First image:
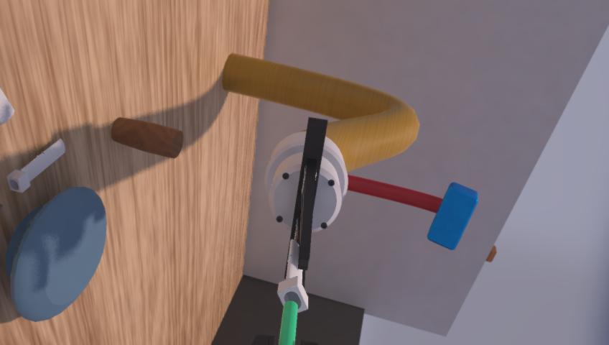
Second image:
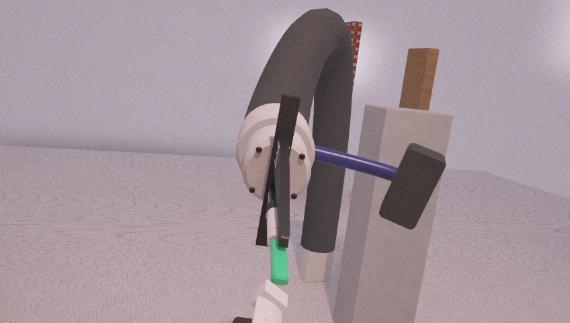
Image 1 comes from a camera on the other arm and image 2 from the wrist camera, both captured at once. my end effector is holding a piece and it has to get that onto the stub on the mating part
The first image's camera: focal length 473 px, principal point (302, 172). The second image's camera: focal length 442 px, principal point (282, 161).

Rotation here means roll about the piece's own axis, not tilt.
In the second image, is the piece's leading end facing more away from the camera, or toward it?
away

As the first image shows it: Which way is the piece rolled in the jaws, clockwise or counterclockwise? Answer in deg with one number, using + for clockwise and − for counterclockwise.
-31

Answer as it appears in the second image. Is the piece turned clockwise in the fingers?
yes
